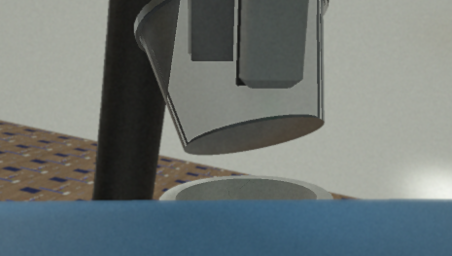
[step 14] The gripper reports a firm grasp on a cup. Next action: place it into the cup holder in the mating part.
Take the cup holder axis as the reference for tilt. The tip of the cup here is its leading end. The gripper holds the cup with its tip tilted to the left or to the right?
The tip is tilted to the right.

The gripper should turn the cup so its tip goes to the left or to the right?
So the tip goes to the left.

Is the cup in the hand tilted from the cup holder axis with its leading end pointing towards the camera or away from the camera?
Towards

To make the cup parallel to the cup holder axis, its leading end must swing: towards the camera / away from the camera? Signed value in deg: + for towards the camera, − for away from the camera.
-20

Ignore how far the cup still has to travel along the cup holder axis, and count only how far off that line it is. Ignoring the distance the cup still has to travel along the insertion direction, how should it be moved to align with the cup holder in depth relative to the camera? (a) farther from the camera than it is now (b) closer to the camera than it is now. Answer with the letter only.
a

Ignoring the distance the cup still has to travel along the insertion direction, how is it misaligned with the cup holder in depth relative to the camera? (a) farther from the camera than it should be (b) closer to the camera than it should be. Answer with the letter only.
b
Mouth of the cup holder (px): (246, 195)
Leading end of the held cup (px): (253, 138)
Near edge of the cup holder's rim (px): (245, 218)
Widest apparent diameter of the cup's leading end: 143 px
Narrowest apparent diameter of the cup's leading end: 26 px
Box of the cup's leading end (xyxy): [183, 117, 324, 155]
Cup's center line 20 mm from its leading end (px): (239, 64)
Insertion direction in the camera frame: [0.01, 0.95, 0.30]
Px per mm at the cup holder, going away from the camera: 1.0
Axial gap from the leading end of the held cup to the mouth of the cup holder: 17.7 mm
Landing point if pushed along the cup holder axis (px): (253, 202)
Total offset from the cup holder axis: 7.0 mm
